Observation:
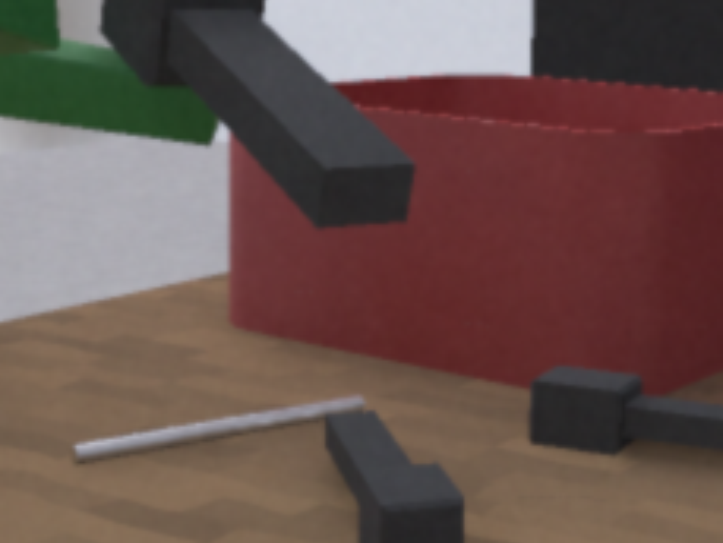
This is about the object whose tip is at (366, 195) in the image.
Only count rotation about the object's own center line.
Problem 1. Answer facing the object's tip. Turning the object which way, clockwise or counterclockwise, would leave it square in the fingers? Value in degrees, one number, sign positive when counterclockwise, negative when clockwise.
-6.1
